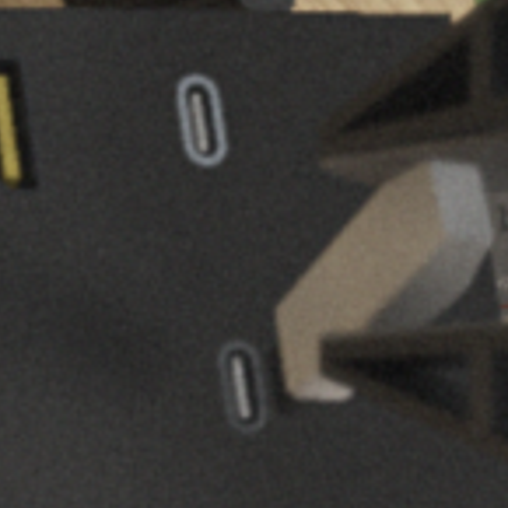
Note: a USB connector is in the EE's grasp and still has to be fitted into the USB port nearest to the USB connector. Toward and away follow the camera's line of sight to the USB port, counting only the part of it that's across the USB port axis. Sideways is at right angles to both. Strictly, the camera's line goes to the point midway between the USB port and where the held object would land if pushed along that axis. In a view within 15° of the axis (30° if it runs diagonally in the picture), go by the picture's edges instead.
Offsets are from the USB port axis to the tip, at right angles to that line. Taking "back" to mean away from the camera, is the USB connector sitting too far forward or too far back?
too far back
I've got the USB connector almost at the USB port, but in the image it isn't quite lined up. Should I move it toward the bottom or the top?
top
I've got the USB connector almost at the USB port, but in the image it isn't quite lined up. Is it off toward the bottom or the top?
bottom
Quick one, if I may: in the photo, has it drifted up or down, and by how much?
Down, 2 mm
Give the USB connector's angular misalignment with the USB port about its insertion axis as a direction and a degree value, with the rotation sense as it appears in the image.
clockwise 7 deg
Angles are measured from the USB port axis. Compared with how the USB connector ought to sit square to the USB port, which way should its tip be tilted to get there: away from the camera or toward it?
Away from the camera
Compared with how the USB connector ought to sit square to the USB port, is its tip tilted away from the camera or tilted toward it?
Toward it
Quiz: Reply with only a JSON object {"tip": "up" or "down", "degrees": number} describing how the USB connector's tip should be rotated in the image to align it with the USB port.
{"tip": "up", "degrees": 10}
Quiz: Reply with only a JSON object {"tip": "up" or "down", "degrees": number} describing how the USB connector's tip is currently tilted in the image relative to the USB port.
{"tip": "down", "degrees": 10}
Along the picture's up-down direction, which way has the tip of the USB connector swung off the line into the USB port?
Downward
